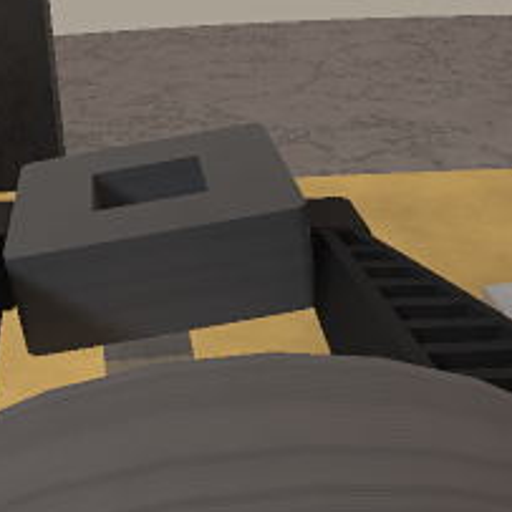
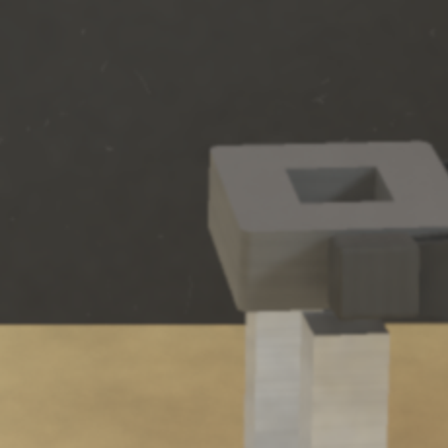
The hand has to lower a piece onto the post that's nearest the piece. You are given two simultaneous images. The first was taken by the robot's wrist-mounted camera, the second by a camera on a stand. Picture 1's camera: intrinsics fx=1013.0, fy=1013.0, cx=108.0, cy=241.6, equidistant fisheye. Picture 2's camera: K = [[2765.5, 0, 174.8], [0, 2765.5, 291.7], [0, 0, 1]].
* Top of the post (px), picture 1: (146, 337)
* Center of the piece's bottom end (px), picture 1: (164, 273)
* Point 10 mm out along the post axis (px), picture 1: (142, 282)
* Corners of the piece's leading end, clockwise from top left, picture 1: (40, 245), (272, 204), (320, 307), (26, 359)
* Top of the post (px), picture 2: (345, 322)
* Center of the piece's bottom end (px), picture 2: (335, 263)
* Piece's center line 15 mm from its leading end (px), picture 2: (338, 188)
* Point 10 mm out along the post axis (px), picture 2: (346, 271)
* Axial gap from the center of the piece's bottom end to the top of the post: 11 mm
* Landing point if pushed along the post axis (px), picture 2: (333, 316)
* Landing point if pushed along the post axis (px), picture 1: (168, 331)
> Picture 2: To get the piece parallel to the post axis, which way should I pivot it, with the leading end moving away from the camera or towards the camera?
Towards
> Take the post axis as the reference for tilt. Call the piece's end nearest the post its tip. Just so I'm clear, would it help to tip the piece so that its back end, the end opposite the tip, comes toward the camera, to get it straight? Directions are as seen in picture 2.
No
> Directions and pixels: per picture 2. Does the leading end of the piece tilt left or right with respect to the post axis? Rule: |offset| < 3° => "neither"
neither
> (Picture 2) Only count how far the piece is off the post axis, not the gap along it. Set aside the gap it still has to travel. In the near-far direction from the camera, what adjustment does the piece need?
Move it nearer the camera.
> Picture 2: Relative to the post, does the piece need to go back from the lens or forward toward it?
Forward toward the lens, 3 mm.
